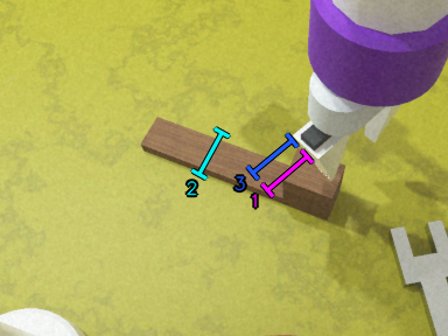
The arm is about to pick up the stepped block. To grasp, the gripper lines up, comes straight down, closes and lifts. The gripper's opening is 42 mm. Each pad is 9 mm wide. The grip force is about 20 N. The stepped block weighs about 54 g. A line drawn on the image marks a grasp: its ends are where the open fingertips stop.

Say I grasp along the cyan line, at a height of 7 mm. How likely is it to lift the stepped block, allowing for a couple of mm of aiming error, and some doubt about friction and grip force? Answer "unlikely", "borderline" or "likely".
likely
